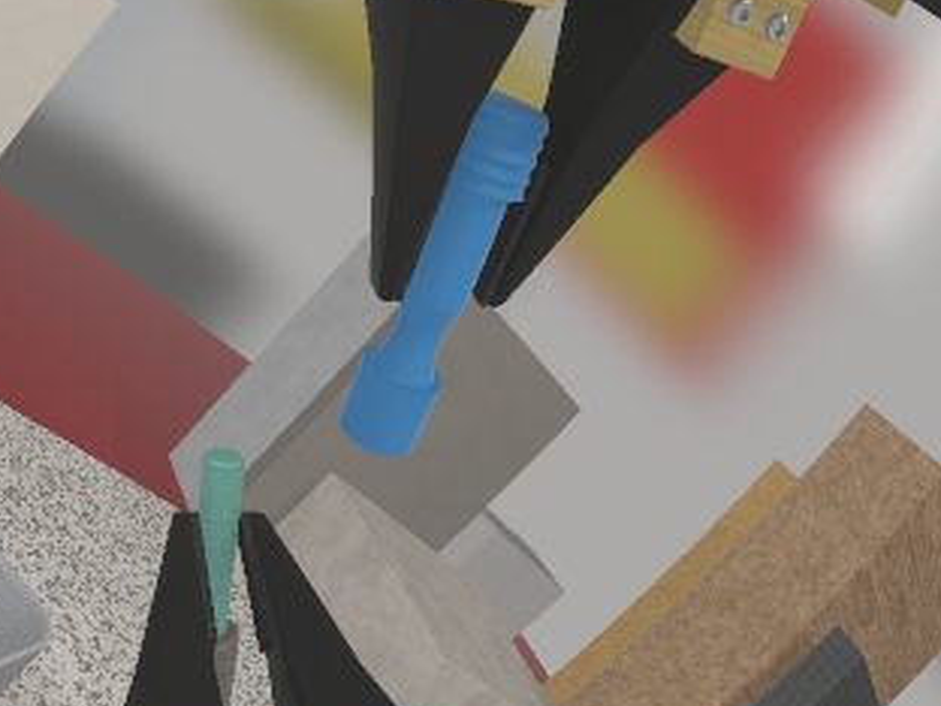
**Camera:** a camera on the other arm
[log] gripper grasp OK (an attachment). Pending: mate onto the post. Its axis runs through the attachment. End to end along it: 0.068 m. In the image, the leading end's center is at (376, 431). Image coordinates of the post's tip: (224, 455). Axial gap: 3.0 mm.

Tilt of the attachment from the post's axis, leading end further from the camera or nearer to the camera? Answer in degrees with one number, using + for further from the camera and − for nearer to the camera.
12
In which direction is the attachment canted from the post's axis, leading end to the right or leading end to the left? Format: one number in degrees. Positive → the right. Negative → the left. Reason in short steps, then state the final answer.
Leading end at (376, 431)
50 mm back along its center line: (470, 198)
If it were straight, that would be at (408, 171)
The difference has a component of 56.7 px to the right
At about 5.76 px/mm, that's 56.7 / 5.76 = 9.8 mm
Its tail end leans asin(9.8 / 50) = 11° that way, so its leading end points to the left
So: -11
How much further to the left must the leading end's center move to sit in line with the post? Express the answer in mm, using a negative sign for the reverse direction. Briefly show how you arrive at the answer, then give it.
Leading end at (376, 431), post at (224, 455)
Gap along the axis ≈ 3.0 mm
Pushed straight on, it lands at (374, 445)
Its miss has a component of 147.9 px to the right
Scale that way ≈ 5.28 px/mm
Offset = 147.9 / 5.28 = 28.0 mm
So: 28.0
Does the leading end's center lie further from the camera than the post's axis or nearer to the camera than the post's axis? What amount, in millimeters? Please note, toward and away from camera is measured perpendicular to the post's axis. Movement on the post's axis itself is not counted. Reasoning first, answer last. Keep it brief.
Leading end at (376, 431), post at (224, 455)
Gap along the axis ≈ 3.0 mm
Pushed straight on, it lands at (374, 445)
Its miss has a component of 29.9 px further from the camera
Scale that way ≈ 2.1 px/mm
Offset = 29.9 / 2.1 = 14.2 mm
So: 14.2 mm further
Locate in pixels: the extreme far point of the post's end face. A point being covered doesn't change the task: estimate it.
(226, 448)
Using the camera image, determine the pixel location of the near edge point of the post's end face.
(221, 462)
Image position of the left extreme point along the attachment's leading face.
(338, 418)
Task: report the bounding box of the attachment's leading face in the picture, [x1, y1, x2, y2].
[338, 406, 413, 457]
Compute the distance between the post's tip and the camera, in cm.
16.0 cm
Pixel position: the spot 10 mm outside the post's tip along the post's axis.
(228, 403)
